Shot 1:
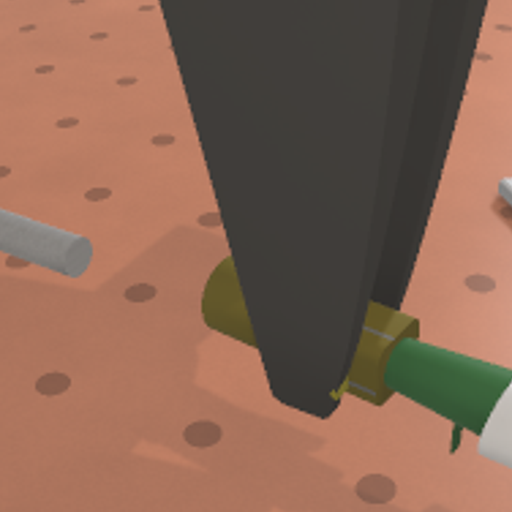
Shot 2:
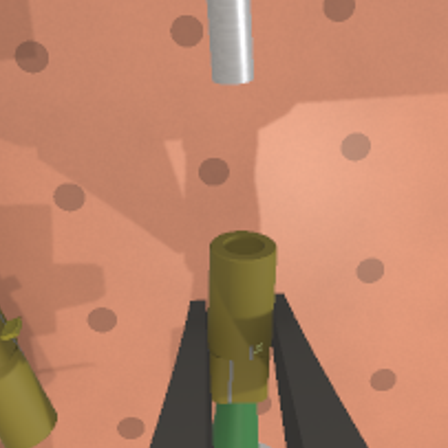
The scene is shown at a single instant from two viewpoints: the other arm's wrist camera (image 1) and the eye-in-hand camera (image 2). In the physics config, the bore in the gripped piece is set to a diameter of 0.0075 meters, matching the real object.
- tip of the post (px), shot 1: (78, 257)
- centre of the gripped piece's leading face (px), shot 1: (226, 291)
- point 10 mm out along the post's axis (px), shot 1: (125, 274)
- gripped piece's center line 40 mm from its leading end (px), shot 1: (464, 389)
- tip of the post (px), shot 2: (233, 78)
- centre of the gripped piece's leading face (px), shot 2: (243, 244)
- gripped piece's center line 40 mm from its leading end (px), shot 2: (235, 429)
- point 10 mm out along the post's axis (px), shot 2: (236, 134)
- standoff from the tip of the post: 29.8 mm
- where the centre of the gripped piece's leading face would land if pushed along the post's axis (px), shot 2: (234, 84)
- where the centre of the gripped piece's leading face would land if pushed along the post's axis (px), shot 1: (75, 239)
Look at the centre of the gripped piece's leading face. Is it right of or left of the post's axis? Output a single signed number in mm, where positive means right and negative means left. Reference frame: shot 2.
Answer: 0.1
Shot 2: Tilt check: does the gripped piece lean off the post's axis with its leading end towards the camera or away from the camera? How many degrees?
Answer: away, 1 deg
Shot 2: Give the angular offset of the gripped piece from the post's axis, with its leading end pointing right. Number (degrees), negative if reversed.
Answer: 5
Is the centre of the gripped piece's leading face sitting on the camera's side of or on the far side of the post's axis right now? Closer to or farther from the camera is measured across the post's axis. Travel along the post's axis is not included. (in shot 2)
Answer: camera's side
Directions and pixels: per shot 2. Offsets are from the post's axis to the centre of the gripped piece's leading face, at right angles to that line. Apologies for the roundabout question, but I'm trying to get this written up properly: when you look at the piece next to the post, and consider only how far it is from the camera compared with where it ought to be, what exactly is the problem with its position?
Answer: It's too close to the camera
